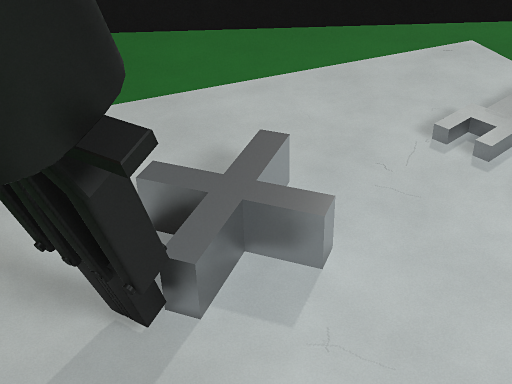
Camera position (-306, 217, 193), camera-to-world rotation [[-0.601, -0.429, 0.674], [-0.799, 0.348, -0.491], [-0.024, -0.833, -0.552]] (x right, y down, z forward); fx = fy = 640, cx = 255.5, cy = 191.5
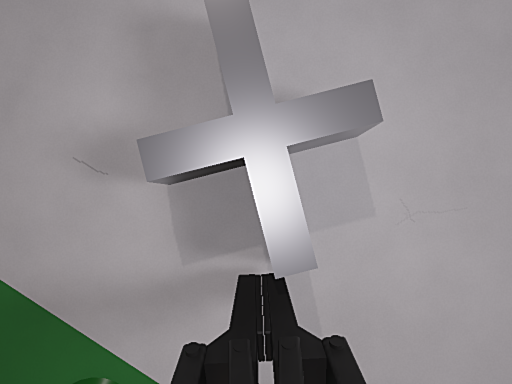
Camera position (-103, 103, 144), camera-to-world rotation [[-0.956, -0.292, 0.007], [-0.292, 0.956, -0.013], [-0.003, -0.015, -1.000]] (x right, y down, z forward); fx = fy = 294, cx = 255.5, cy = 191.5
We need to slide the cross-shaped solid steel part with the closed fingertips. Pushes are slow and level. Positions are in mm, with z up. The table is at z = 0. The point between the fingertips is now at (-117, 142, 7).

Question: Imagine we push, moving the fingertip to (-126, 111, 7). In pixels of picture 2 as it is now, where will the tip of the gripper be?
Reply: (298, 228)

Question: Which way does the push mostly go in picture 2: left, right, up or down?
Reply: up

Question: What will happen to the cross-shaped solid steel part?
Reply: It slides, and turns counterclockwise by about 15° (seen from above).
